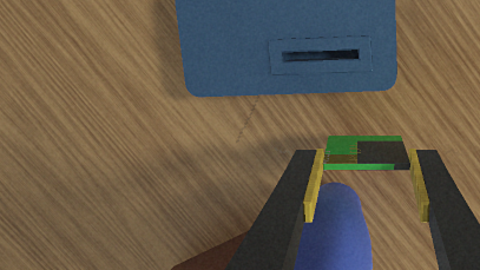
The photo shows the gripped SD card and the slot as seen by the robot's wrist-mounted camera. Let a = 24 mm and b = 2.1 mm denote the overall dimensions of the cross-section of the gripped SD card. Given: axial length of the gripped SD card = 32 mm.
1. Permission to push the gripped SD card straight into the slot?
No. Tilt the gripped SD card's rear end 5.3° left, pivoting on its leading end. Twist it 2.7° counterclockwise, as seen from its rear end. Shift the gripped SD card 14.7 mm left and 26.8 mm up in the image. Then slide it straight in.
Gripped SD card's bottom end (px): (364, 138)
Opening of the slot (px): (319, 55)
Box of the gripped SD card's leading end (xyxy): [328, 135, 401, 141]
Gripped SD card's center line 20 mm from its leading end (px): (365, 154)
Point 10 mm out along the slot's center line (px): (314, 57)
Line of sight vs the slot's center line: 9.8°
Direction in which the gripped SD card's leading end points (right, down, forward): [-0.02, -0.28, 0.96]
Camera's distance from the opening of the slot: 17.9 cm
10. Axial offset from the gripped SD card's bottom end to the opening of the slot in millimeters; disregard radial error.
Hard to tell from nearly end-on: probably 0 to 8 mm. A side view would settle it.
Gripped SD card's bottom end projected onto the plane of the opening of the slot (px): (365, 137)
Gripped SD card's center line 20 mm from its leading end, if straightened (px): (359, 152)
